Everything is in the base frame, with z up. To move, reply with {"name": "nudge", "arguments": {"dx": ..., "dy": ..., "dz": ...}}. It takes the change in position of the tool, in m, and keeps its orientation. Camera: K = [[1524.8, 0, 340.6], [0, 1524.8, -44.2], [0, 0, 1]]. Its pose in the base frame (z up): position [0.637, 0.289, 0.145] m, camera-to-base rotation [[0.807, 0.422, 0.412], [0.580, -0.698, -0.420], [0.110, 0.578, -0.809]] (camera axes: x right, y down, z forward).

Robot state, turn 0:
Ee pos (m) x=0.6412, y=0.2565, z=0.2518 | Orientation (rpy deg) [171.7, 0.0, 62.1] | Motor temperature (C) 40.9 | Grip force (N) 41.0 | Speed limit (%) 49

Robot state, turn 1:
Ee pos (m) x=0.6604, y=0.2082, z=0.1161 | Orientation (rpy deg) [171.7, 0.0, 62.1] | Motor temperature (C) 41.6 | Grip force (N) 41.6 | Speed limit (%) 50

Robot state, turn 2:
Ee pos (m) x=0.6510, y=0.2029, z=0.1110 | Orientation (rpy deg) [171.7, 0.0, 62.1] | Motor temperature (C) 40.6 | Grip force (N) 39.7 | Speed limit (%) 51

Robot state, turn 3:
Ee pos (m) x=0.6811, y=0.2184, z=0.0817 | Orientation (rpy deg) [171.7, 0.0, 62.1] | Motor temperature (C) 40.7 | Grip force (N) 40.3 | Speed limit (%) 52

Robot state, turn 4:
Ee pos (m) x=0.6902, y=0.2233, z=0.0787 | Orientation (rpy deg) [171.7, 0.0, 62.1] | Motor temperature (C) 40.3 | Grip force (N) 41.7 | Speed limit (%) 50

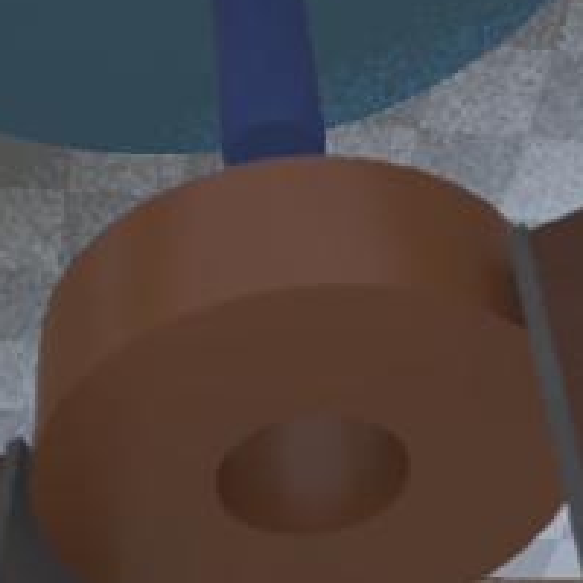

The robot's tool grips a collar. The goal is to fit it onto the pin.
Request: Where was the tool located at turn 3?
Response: x=0.6811, y=0.2184, z=0.0817

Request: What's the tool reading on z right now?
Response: 0.0787
